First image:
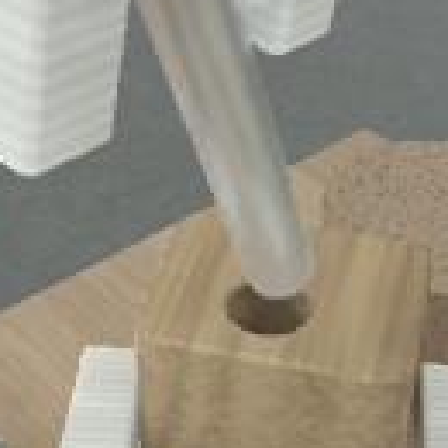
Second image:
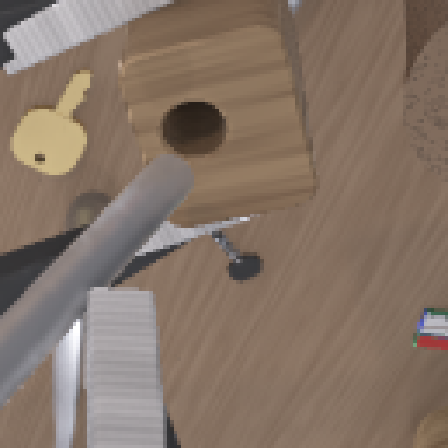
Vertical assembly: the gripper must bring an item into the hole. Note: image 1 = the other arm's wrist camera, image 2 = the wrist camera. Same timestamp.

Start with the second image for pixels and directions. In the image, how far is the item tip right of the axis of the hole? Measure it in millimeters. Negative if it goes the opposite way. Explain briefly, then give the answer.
Leading end at (171, 176), hole at (194, 131)
Gap along the axis ≈ 9.6 mm
Pushed straight in, it lands at (173, 146)
Its miss has a component of 20.8 px left
Scale that way ≈ 5.93 px/mm
Offset = 20.8 / 5.93 = 3.5 mm
So: -3.5
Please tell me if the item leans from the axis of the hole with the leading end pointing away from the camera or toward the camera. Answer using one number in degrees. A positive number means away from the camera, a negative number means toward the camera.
2
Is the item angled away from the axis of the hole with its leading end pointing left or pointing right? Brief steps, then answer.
Leading end at (171, 176)
50 mm back along its center line: (14, 346)
If it were straight, that would be at (159, 386)
The difference has a component of 147.6 px left
At about 7.7 px/mm, that's 147.6 / 7.7 = 19.2 mm
Its back end leans asin(19.2 / 50) = 23° that way, so its leading end points right
So: right
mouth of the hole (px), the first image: (269, 303)
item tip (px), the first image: (280, 268)
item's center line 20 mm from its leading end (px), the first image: (245, 167)
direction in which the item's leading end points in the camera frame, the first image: [0.21, 0.51, 0.84]
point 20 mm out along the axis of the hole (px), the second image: (192, 196)
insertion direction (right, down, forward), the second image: [0.16, -0.56, 0.81]
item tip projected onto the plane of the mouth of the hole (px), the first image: (277, 327)
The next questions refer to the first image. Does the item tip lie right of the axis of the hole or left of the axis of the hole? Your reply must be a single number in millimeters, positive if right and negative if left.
1.2
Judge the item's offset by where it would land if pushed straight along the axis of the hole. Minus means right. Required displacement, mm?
1.2 mm
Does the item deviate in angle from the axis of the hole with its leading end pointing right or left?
right
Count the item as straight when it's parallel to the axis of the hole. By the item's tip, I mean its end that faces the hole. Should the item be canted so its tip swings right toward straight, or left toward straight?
Left
